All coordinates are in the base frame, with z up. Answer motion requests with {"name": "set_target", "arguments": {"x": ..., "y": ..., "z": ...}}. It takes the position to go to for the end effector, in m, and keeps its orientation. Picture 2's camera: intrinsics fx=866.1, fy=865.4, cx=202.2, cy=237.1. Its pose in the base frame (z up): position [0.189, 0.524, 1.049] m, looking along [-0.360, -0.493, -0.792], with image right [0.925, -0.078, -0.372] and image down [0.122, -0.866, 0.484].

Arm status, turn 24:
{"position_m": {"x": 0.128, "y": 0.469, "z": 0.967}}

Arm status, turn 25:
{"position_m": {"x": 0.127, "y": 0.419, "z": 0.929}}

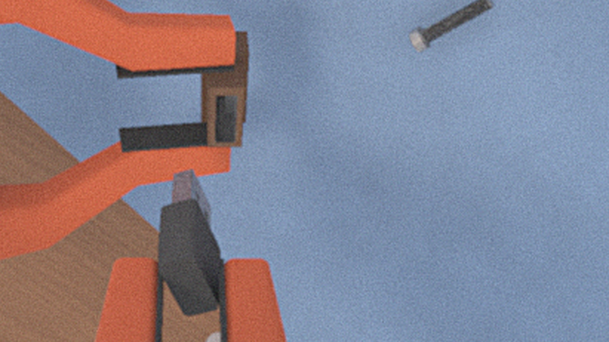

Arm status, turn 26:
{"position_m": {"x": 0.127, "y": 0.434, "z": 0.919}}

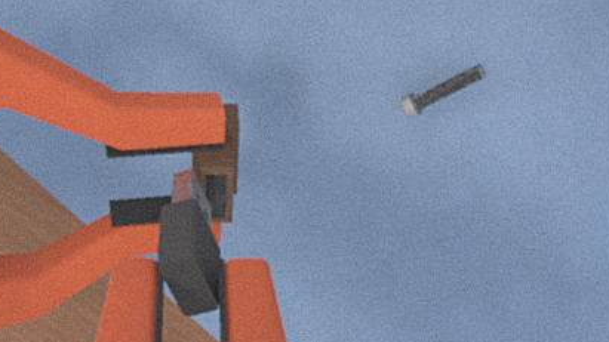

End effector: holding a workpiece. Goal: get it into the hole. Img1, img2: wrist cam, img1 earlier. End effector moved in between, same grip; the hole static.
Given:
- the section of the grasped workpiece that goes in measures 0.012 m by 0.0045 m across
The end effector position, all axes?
{"x": 0.127, "y": 0.434, "z": 0.919}

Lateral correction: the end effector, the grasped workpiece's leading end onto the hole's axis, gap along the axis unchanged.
{"name": "set_target", "arguments": {"x": 0.131, "y": 0.431, "z": 0.917}}

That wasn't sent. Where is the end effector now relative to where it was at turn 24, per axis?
{"x": -0.001, "y": -0.035, "z": -0.048}

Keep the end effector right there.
{"name": "set_target", "arguments": {"x": 0.127, "y": 0.434, "z": 0.919}}
